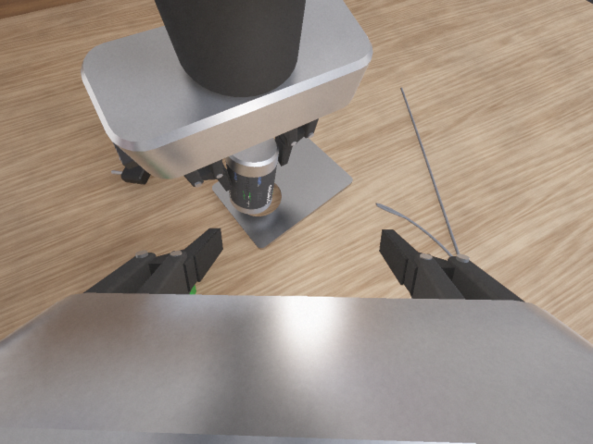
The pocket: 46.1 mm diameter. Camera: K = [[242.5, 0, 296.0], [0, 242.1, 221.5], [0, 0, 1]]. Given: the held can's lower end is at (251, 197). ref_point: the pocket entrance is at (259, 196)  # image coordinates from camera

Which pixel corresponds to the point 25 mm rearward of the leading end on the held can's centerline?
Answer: (251, 181)
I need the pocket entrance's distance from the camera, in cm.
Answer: 25.8 cm
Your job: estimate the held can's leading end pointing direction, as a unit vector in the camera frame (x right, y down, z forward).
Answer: [-0.17, 0.51, 0.84]
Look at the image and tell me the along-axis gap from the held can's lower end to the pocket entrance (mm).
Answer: 9
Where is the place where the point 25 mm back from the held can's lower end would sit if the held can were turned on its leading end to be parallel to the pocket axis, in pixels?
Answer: (246, 183)
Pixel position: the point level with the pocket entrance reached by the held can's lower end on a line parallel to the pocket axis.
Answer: (252, 202)
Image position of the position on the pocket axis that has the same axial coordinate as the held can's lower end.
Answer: (258, 192)
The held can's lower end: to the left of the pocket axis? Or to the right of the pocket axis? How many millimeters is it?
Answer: 9 mm left
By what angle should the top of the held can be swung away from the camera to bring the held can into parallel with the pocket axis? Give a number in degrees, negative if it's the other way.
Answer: -2.9
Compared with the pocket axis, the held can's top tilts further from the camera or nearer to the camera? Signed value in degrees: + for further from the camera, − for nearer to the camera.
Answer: 2.9
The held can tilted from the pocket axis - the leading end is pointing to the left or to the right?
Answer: left
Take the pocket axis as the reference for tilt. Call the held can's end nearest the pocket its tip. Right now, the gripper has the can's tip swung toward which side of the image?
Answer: Left
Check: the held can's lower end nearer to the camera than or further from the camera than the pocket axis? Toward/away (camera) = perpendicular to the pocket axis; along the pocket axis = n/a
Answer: nearer
